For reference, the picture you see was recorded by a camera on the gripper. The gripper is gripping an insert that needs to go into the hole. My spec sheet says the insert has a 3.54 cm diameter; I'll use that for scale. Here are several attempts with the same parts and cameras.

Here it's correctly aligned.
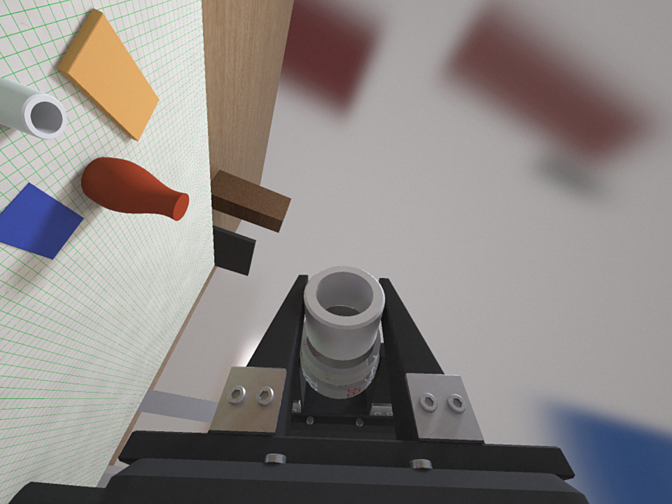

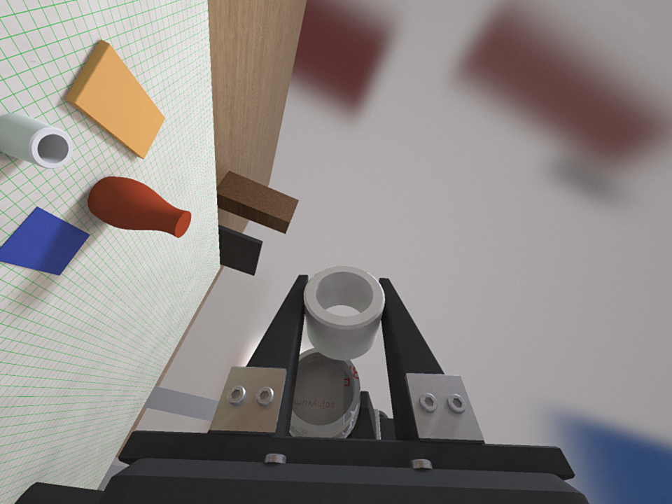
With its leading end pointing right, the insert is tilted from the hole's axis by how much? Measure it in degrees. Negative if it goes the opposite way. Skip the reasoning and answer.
1

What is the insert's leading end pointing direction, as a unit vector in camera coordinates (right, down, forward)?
[-0.02, 0.78, 0.63]

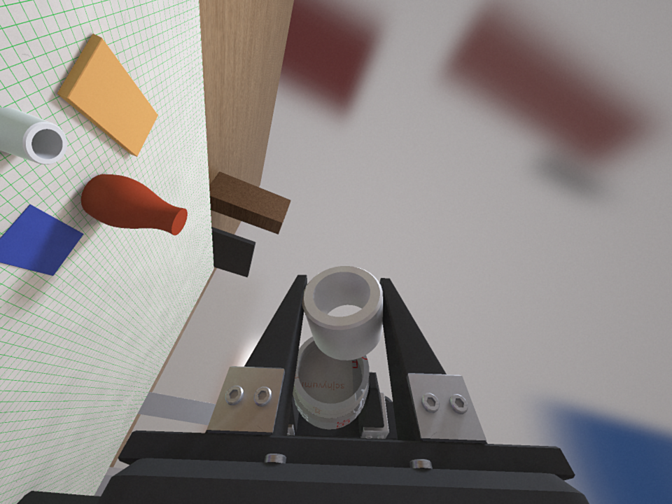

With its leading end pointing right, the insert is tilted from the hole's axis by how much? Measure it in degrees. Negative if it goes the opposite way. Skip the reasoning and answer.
9

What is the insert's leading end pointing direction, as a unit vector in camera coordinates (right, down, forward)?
[0.13, 0.77, 0.62]
